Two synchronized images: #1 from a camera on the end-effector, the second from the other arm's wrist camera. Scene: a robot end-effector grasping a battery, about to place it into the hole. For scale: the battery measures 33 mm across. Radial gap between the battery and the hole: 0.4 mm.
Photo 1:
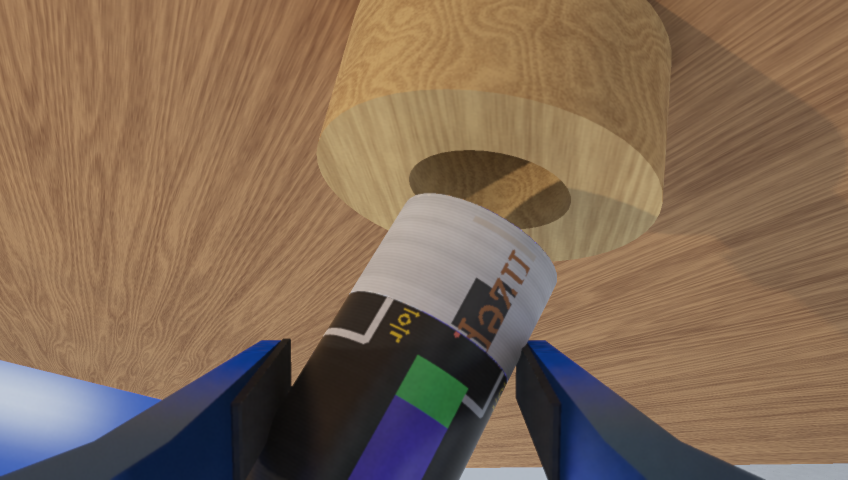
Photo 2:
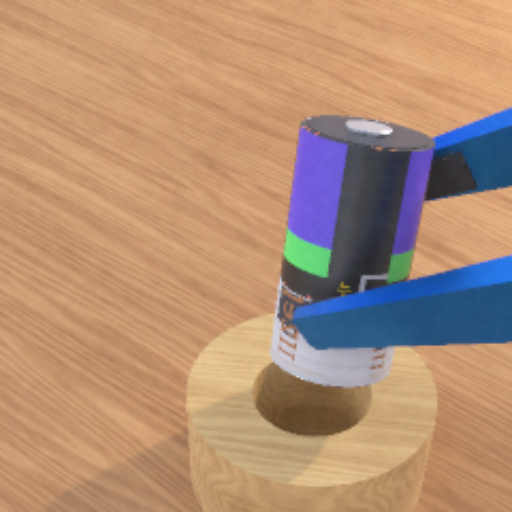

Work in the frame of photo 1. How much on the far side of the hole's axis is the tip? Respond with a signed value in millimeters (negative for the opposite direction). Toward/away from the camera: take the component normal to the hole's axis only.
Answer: -4.3
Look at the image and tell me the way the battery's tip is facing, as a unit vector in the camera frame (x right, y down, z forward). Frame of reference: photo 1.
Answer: [0.48, -0.80, 0.36]
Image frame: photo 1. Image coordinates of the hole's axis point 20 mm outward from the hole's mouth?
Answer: [473, 282]
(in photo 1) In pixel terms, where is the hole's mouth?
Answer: [488, 193]
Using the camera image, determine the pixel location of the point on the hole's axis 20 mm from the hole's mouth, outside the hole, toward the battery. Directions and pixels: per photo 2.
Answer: [316, 339]
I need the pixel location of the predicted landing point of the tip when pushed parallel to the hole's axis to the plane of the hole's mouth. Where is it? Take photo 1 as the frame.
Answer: [489, 183]
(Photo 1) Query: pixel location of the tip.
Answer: [479, 245]
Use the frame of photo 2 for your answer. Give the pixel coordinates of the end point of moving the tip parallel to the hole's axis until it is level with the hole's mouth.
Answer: [327, 395]
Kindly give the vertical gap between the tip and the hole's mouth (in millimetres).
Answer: 13.7
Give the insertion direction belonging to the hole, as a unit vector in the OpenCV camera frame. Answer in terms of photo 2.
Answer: [-0.04, 0.69, 0.72]
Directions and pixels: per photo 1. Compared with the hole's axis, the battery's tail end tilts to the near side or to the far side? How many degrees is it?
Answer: 1 degree to the near side
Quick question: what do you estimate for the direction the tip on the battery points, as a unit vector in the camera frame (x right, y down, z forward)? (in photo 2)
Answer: [-0.13, 0.86, 0.48]
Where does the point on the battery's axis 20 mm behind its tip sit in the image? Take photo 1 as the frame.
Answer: [430, 332]
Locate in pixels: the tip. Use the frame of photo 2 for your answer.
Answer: [330, 359]
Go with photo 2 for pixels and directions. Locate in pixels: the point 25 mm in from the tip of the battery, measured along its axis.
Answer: [344, 272]
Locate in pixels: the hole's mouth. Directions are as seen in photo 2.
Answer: [312, 393]
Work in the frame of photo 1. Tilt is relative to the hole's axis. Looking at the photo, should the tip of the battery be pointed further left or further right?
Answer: It should be pointed further left.
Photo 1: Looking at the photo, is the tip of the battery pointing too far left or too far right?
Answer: It's pointing too far right.
